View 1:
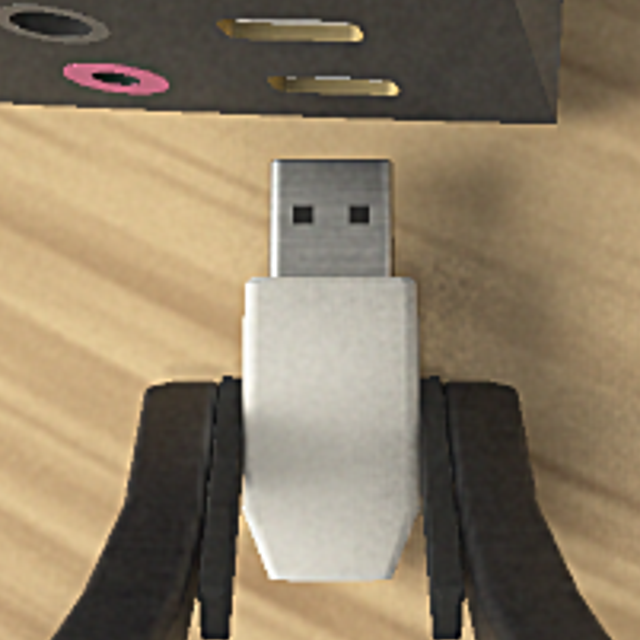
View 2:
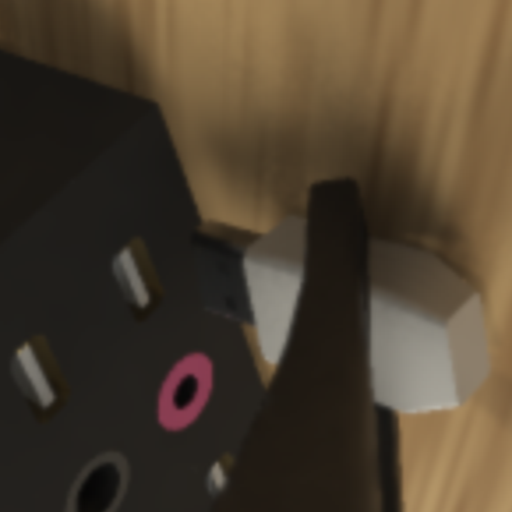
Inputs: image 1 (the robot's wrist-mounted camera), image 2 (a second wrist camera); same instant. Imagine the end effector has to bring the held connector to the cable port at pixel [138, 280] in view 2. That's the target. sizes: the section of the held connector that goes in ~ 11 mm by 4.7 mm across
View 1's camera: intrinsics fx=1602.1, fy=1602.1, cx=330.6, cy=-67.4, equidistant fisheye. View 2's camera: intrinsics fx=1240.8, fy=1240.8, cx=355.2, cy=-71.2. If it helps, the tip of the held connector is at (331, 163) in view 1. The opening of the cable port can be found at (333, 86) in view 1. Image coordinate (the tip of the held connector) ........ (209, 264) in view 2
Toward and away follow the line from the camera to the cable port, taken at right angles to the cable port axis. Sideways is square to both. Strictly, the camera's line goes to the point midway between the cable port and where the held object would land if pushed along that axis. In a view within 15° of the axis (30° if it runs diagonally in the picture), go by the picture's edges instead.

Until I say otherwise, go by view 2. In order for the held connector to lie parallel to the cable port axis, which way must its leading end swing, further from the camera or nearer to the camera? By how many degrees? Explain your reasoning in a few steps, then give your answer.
If it were straight, the held connector would be seen about 52° from end-on
It's seen about 48° from end-on
Its tail end leans 52 - 48 = 4° nearer to the camera, so its leading end points further from the camera
=> nearer, 4 deg
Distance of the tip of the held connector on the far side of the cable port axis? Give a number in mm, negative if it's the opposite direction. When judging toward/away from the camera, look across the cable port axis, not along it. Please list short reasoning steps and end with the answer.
View 2: leading end at (209, 264), cable port at (138, 280)
View 1: leading end at (331, 163), cable port at (333, 86)
Let g be the gap along the axis, d the offset away from view 2's camera, and s the offset downward in view 2
s ≈ -4.9 mm
In view 2 it looks 6.7 mm out along the axis: 0.76 g + 0.65 d + 0.01 s = 6.7
In view 1 it looks 0.5 mm across the axis (right is positive): -0.72 d - 0.69 s = 0.5
Solving: g = 5.5 mm, d = 4.0 mm
=> 4.0
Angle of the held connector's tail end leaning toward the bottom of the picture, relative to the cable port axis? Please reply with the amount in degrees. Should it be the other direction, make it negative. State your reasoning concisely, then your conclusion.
Leading end at (209, 264)
30 mm back along its center line: (414, 331)
If it were straight, that would be at (416, 354)
The difference has a component of 19.9 px toward the top of the picture
At about 9.97 px/mm, that's 19.9 / 9.97 = 2.0 mm
Its tail end leans asin(2.0 / 30) = 4° that way, so its leading end points toward the bottom of the picture
=> -4
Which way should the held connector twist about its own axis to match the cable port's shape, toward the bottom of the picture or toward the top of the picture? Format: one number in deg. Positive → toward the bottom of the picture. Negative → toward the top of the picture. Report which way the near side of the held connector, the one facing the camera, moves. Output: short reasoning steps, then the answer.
Across its leading end, its midline runs from (200, 223) to (217, 303)
Matched to the cable port, that would run from (193, 230) to (224, 297)
So it's rolled about 13° toward the top of the picture
=> 13
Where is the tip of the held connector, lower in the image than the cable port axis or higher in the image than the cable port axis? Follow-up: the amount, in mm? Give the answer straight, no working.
higher, 4.9 mm
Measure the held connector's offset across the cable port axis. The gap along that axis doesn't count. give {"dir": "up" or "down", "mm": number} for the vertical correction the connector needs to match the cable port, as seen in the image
{"dir": "down", "mm": 4.9}
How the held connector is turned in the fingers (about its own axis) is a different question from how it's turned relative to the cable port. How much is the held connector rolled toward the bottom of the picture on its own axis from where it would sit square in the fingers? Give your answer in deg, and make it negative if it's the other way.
0
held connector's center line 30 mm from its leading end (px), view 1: (331, 501)
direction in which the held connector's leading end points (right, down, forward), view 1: [0.00, -0.94, 0.34]
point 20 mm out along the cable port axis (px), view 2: (266, 339)
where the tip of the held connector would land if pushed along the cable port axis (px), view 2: (177, 250)
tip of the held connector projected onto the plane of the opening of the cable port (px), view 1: (336, 104)
